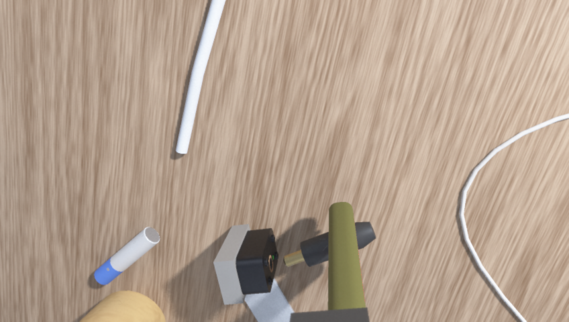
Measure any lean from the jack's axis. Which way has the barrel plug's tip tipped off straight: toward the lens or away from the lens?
Away from the lens, by 8°.

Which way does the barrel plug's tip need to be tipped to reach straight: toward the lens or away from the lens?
Toward the lens, by 8°.

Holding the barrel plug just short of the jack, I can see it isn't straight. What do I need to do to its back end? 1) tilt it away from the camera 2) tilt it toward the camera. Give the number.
1

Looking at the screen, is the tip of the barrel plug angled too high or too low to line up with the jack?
Too low

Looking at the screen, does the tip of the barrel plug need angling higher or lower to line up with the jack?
Higher

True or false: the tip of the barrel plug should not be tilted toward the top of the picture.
False
